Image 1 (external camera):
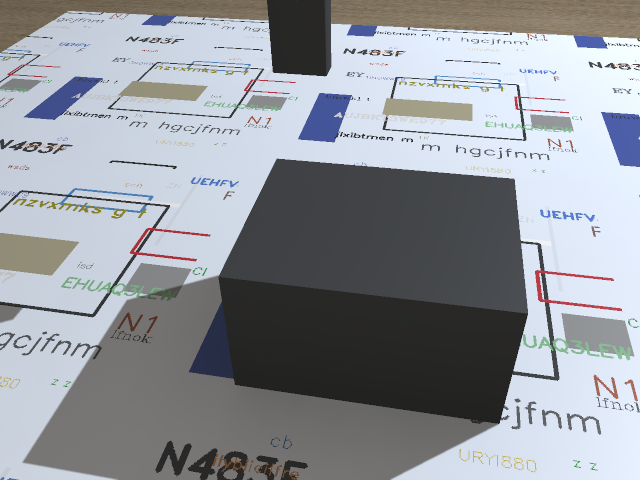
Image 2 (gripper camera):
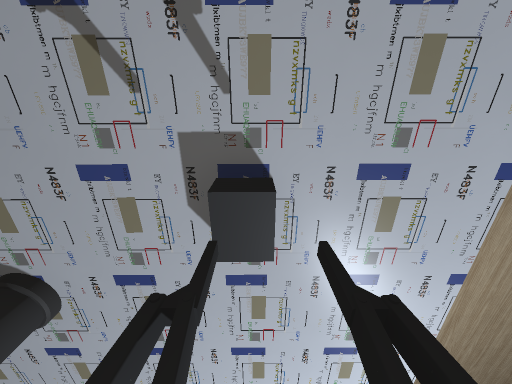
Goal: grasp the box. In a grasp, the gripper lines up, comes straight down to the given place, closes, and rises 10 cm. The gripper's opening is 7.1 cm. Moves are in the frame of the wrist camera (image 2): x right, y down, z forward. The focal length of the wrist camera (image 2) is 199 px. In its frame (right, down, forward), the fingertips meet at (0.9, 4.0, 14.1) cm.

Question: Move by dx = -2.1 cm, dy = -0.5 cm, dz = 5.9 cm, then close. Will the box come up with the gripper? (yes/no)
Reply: yes
